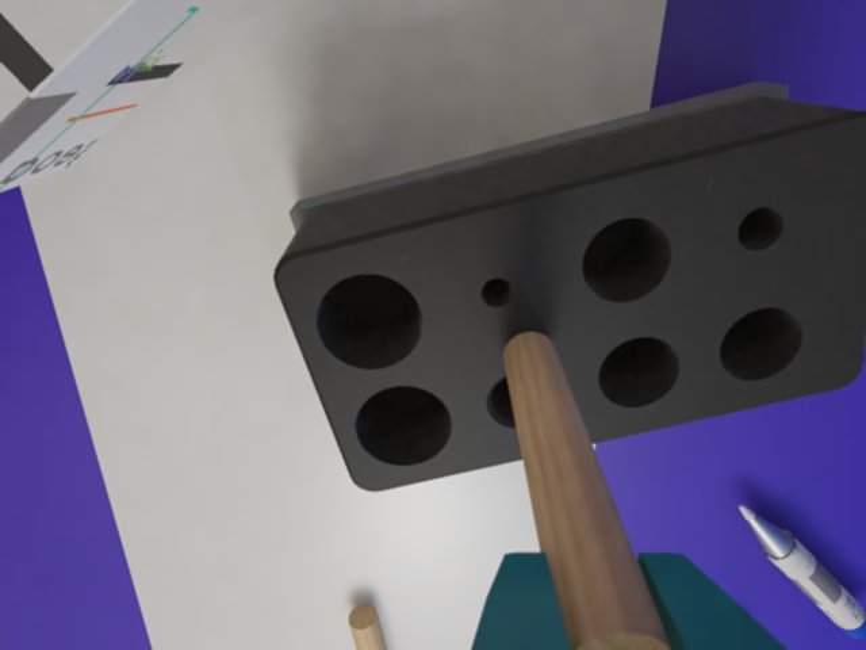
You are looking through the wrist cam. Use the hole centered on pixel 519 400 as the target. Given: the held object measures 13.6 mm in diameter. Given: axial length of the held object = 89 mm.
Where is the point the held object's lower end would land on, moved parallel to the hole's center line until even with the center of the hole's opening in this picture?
(526, 348)
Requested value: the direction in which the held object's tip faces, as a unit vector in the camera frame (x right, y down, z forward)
[0.02, -0.39, 0.92]
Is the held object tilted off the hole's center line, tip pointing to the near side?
no
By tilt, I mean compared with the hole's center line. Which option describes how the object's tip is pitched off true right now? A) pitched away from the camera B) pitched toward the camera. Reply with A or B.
A
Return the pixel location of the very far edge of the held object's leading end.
(536, 377)
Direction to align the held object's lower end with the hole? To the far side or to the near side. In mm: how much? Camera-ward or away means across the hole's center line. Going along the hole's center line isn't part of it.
far side, 15.3 mm
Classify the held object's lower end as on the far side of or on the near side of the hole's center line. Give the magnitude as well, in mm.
near side, 15.3 mm
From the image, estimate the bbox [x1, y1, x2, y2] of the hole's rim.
[491, 375, 548, 424]
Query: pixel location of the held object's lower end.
(529, 356)
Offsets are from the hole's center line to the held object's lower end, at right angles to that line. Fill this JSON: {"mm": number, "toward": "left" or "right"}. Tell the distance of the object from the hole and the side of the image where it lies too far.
{"mm": 6.4, "toward": "right"}
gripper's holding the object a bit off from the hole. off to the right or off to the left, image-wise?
to the right
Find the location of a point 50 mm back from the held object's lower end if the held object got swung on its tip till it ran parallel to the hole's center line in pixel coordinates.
(579, 485)
